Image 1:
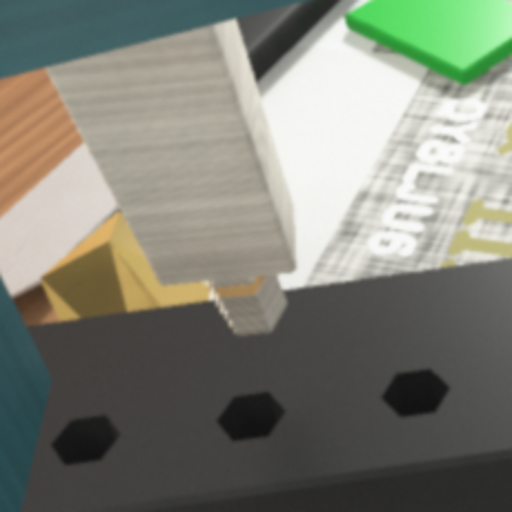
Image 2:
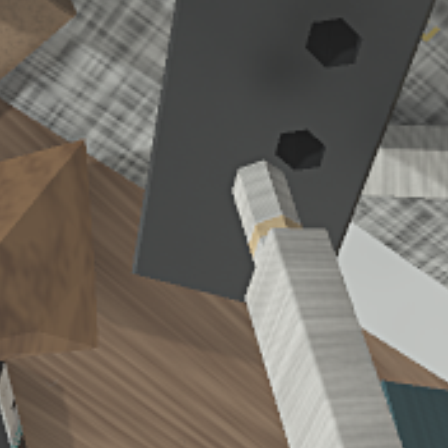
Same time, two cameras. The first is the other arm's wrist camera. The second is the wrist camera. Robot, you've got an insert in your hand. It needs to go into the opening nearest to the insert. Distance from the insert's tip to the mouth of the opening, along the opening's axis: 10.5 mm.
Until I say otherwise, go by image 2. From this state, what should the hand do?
Tilt the insert's back end 21 degrees left, pivoting on its tip. Turn it 2 degrees counterclockwise, as seen from its back end. Move the insert 5.1 mm right and 2.8 mm to the far side. Then slide it straight in.
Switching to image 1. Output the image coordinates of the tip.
(254, 308)
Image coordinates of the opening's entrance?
(251, 416)
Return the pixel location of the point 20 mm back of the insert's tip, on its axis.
(216, 217)
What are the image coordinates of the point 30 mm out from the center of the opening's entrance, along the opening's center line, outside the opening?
(189, 200)
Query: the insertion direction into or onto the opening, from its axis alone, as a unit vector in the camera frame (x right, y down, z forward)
[0.09, 0.76, 0.65]
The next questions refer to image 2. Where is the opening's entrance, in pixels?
(300, 150)
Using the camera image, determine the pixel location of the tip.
(257, 179)
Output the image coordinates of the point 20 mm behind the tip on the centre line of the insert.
(296, 299)
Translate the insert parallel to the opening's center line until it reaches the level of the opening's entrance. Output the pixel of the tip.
(266, 126)
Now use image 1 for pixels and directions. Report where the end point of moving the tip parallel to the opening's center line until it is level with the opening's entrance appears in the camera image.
(272, 377)
